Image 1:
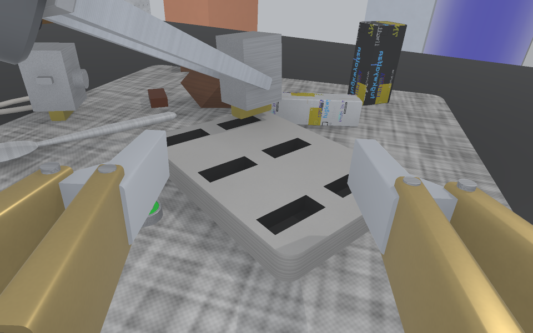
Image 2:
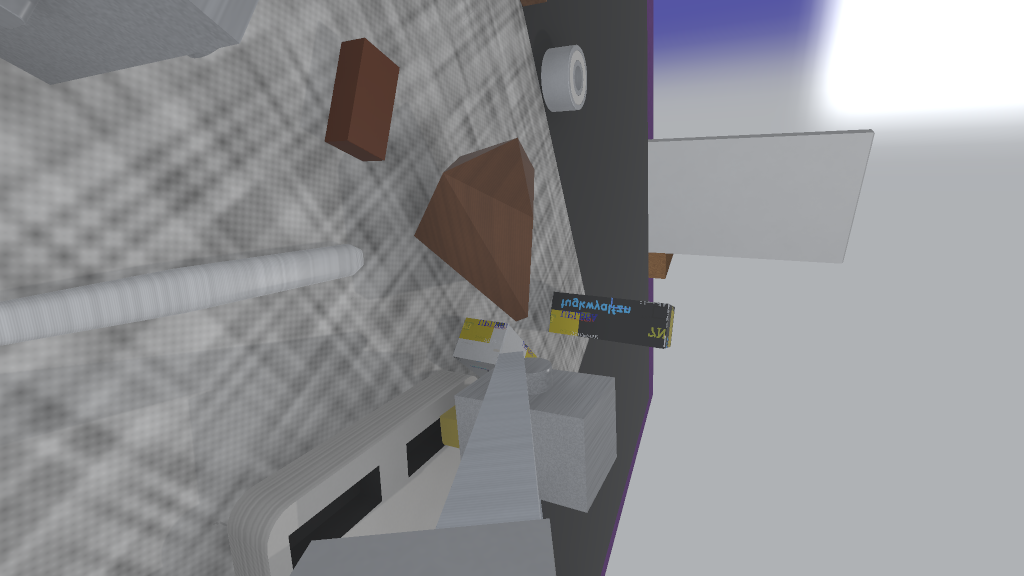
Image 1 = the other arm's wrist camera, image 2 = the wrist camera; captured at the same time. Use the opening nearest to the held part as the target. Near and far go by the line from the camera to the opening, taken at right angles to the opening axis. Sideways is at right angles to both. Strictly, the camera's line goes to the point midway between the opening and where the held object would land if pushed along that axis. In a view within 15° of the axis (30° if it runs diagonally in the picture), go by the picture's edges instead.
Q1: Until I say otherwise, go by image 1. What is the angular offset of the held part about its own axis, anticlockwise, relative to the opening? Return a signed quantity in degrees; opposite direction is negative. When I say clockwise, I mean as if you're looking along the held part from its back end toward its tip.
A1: 0

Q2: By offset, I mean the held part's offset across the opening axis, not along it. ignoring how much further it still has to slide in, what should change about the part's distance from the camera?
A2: make it closer

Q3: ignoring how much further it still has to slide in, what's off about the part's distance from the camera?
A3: it's too far

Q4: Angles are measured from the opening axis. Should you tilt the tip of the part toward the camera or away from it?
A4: away

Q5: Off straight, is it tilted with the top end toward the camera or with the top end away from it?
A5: Top away
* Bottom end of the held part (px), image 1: (252, 113)
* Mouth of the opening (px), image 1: (239, 122)
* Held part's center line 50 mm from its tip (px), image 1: (248, 40)
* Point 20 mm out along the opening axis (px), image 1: (239, 94)
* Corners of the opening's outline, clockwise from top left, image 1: (216, 124), (251, 115), (261, 120), (226, 130)
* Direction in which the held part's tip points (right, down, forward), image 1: [0.03, 0.88, 0.47]
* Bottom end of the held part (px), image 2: (463, 412)
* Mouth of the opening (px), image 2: (435, 437)
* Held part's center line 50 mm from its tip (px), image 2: (591, 437)
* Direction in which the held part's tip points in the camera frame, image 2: [-0.88, -0.04, 0.48]
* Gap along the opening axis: 3 mm
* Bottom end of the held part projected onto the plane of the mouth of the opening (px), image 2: (457, 410)
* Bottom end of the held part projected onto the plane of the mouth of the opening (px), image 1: (251, 116)

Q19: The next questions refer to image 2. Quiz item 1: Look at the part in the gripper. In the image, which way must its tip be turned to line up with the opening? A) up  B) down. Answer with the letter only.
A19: A

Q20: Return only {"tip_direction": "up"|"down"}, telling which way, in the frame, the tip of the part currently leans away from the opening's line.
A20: {"tip_direction": "down"}
